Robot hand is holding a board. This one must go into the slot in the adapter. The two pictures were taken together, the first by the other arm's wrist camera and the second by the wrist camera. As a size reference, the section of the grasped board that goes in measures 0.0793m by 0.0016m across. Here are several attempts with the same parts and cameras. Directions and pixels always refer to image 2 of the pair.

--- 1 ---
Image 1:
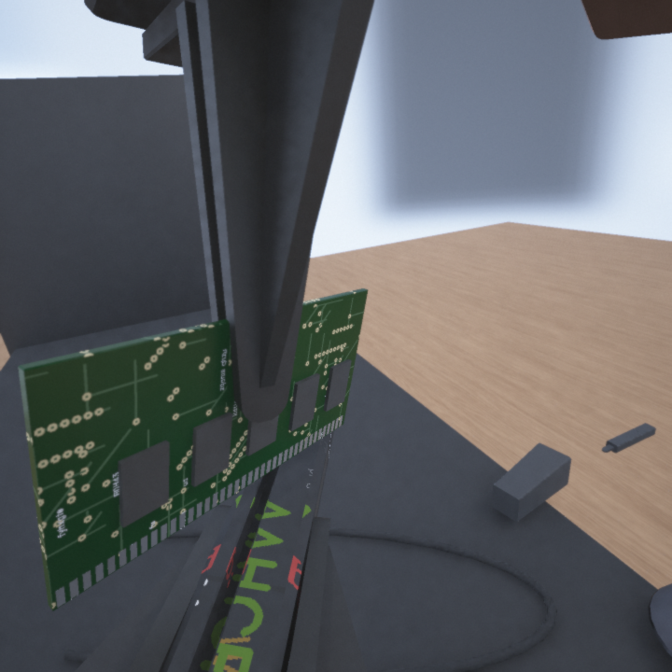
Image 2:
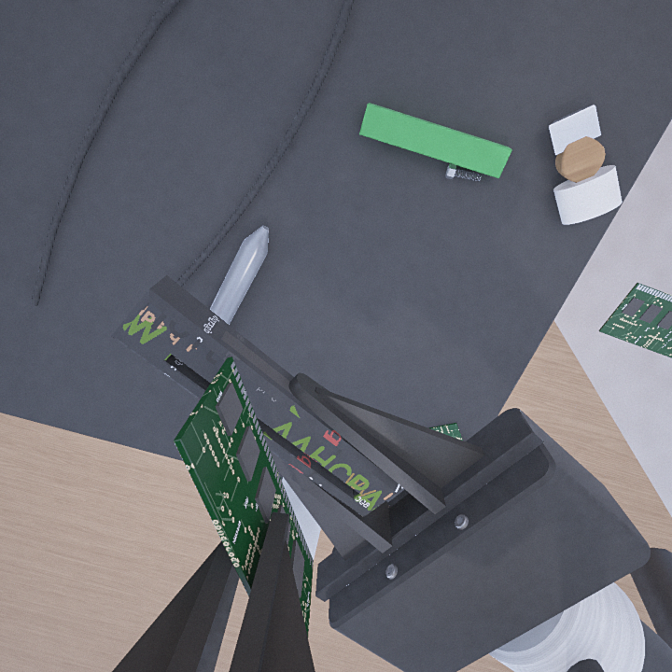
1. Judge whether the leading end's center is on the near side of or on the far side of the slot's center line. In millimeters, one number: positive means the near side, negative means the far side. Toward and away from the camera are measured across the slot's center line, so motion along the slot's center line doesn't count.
-5.4
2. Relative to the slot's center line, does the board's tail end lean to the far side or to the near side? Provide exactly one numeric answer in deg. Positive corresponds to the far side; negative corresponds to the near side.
-5
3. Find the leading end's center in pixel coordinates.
x=274, y=468
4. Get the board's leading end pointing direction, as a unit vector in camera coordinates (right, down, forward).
[0.01, -0.34, 0.94]

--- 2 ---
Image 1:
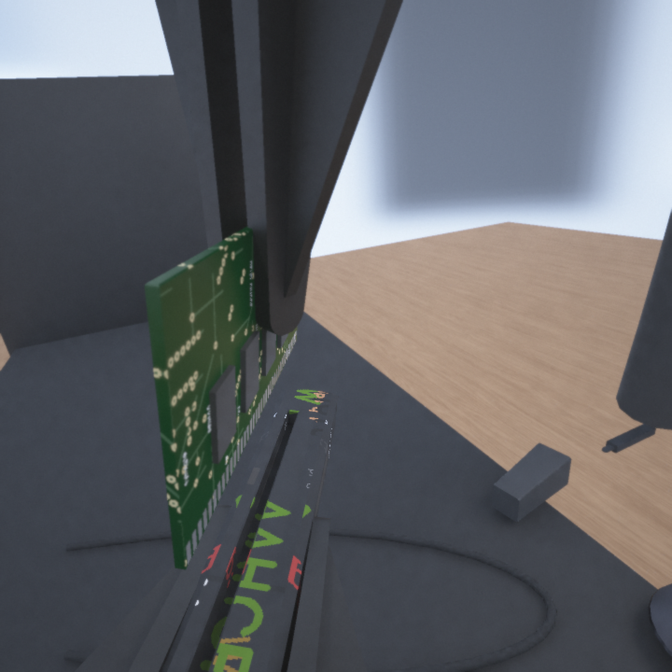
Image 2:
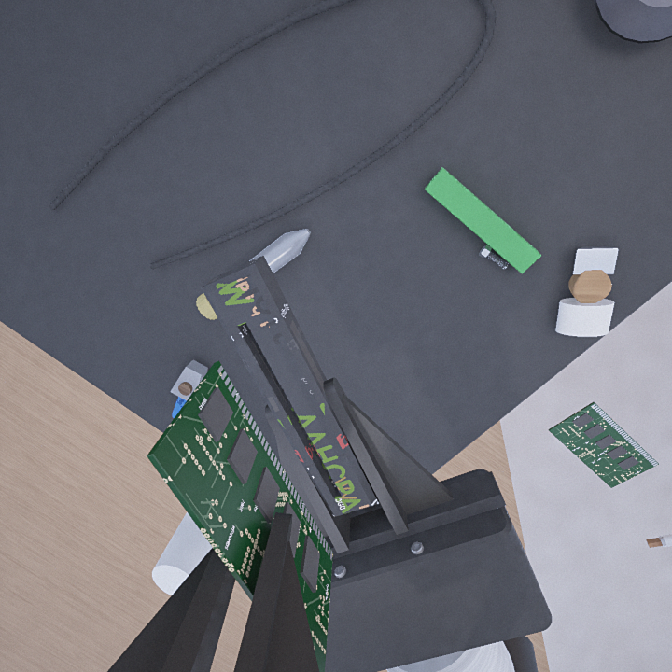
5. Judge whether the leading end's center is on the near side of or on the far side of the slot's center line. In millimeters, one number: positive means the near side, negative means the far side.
-0.4
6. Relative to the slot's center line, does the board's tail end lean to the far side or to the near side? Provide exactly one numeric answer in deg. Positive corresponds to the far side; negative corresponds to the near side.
0
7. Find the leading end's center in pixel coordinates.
x=279, y=466
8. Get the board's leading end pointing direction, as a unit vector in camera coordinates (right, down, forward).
[0.05, -0.38, 0.92]

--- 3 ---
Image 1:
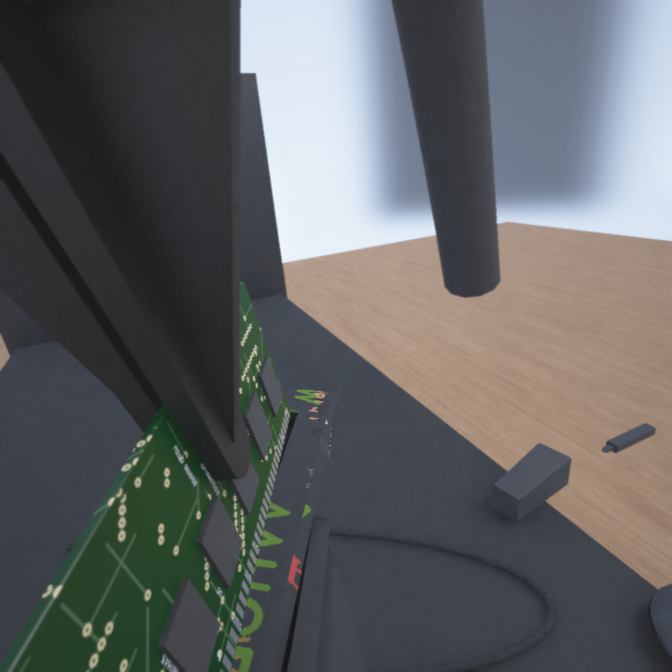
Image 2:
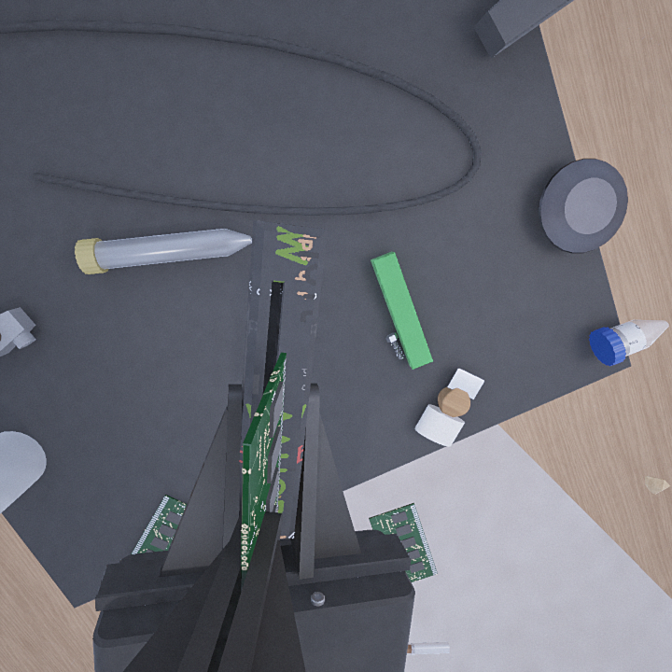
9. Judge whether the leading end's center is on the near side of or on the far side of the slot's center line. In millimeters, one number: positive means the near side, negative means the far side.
-17.1
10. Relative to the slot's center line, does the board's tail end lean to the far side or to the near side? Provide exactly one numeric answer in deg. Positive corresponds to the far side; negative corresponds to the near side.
4
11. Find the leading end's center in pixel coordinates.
x=277, y=465
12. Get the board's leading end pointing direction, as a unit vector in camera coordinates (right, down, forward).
[0.05, -0.38, 0.92]

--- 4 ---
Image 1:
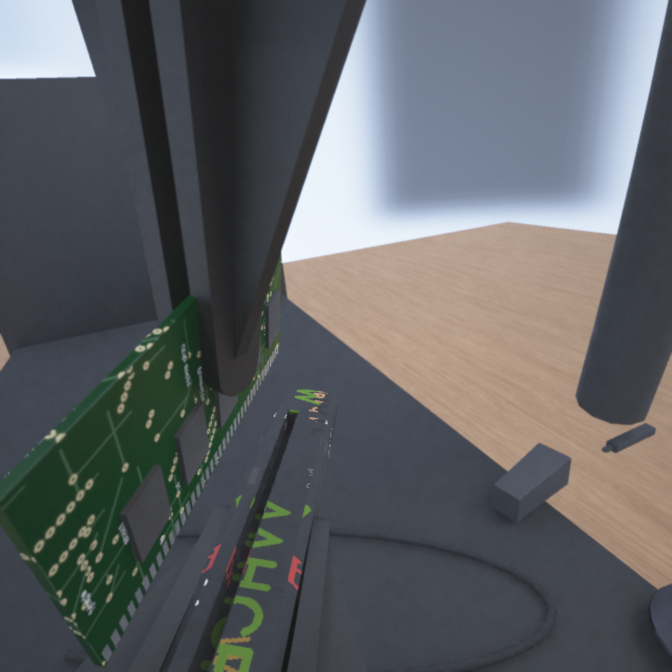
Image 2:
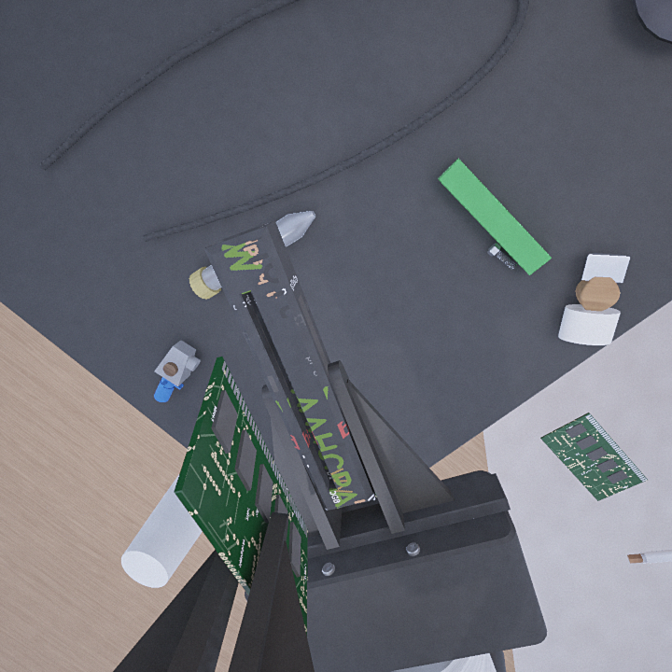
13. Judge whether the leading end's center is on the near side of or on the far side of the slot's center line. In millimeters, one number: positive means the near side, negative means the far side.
-9.9
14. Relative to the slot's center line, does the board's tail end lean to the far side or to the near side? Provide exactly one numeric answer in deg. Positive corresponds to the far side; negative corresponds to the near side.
8
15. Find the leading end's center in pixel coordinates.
x=269, y=456
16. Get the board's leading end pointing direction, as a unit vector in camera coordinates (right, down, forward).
[-0.05, -0.54, 0.84]

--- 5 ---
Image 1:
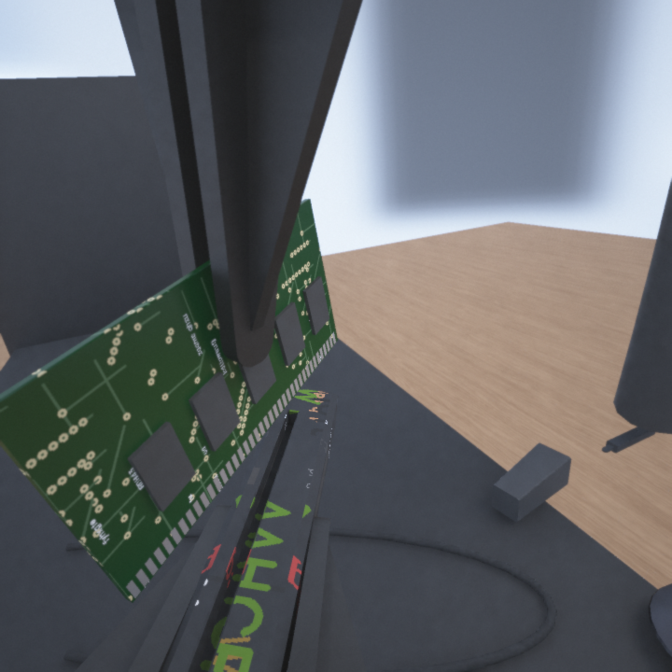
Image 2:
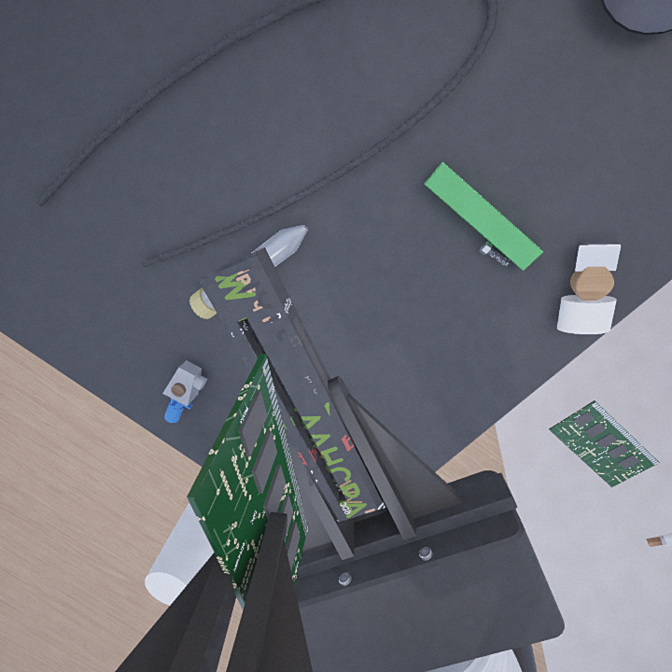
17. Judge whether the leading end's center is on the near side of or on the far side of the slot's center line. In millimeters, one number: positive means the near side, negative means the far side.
0.6
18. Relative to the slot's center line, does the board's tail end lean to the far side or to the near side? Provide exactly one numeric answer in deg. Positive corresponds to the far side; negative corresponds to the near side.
15
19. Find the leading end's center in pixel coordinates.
x=288, y=454
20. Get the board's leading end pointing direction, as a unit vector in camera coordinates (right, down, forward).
[0.17, -0.58, 0.80]

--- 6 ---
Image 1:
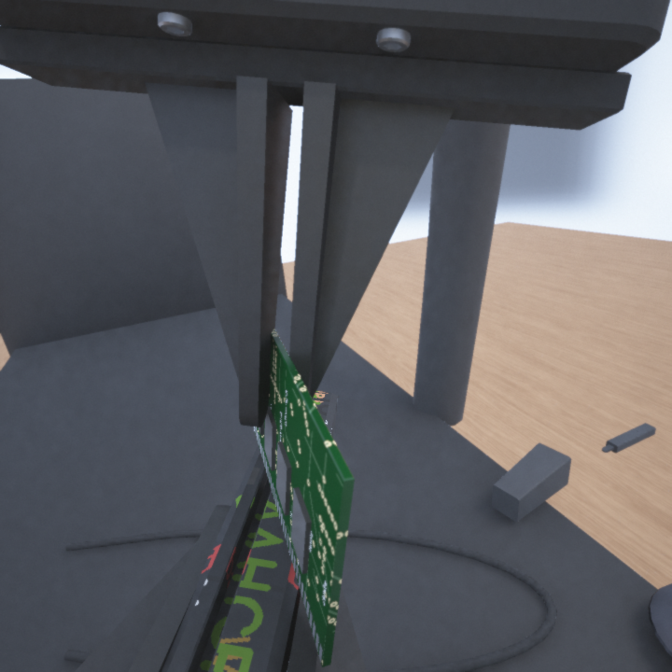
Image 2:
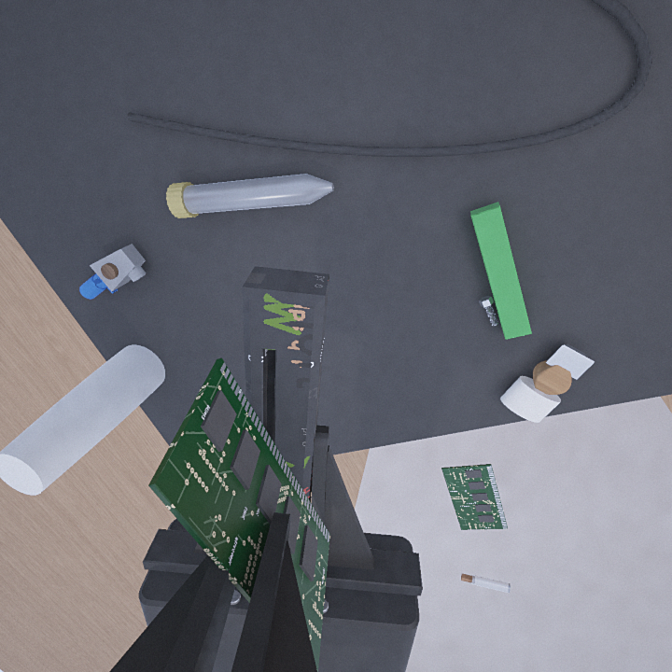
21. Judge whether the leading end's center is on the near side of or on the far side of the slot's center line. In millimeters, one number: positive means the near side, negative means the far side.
1.7
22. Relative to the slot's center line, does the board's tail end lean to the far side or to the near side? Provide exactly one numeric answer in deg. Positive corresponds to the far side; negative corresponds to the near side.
0
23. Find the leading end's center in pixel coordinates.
x=281, y=457
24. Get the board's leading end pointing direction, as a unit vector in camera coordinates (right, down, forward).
[0.07, -0.52, 0.85]
